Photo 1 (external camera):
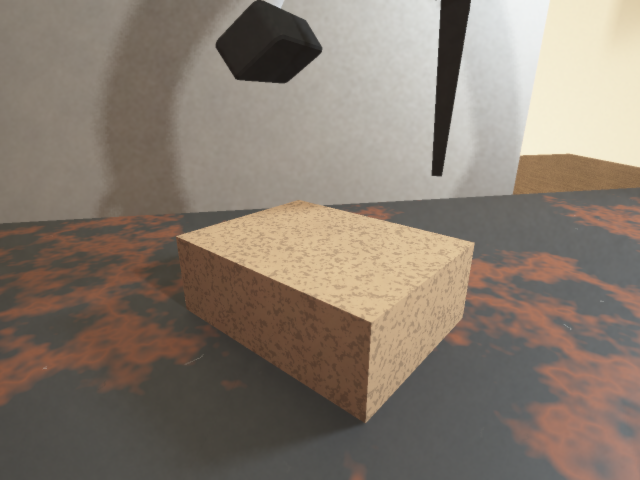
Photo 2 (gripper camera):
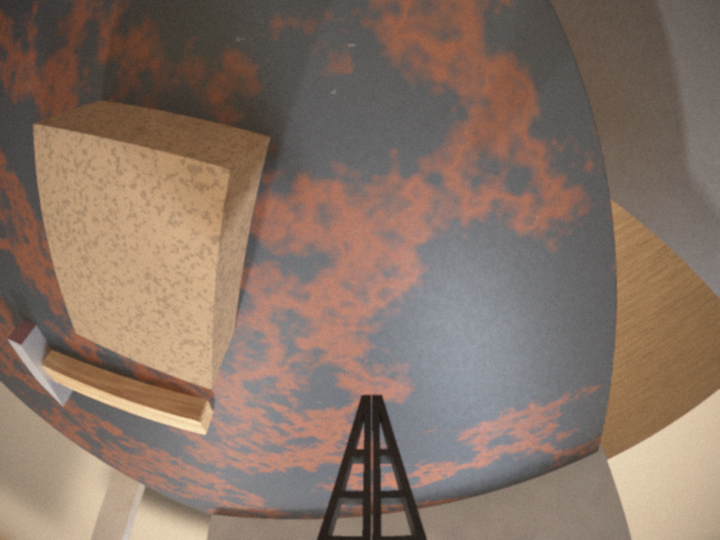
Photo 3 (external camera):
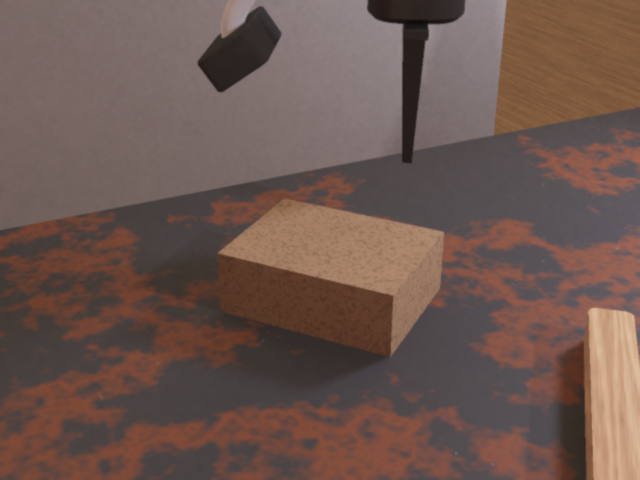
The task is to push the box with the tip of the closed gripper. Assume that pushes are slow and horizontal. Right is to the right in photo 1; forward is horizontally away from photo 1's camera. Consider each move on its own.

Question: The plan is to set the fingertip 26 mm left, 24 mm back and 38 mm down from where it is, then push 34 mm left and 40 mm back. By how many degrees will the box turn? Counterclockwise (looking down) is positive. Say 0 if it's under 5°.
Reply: 0

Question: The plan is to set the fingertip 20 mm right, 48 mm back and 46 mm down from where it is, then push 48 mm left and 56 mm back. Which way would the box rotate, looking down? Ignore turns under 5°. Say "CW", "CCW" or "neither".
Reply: CW

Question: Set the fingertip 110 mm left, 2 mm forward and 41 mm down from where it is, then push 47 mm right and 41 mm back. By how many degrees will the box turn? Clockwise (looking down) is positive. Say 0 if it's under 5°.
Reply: 18

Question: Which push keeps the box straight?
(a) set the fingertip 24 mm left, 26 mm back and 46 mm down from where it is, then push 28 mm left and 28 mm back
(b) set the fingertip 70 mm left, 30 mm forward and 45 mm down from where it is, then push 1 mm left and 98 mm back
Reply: (a)

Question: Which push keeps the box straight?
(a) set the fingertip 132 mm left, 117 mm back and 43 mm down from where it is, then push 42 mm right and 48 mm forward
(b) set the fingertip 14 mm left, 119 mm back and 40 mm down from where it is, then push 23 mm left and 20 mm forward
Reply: (b)

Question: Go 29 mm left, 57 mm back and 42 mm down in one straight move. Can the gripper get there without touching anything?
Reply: No.

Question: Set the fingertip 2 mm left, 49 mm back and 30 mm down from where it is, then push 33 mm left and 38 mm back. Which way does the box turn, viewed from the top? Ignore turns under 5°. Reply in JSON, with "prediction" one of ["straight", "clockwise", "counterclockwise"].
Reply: {"prediction": "clockwise"}

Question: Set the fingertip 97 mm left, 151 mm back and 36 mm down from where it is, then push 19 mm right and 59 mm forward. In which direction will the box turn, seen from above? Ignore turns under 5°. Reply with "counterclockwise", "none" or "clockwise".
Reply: none

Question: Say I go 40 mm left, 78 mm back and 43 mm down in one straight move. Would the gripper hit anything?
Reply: Yes

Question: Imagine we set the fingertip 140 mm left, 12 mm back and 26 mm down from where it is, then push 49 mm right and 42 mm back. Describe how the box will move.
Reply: It slides along with almost no turn.

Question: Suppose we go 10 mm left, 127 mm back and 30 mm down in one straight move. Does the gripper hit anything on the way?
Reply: Yes

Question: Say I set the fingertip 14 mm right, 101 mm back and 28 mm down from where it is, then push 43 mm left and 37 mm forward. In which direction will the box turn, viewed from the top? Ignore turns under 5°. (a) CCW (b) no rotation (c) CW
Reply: a

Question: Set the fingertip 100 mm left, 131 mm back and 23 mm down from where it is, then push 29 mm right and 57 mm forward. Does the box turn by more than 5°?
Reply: No
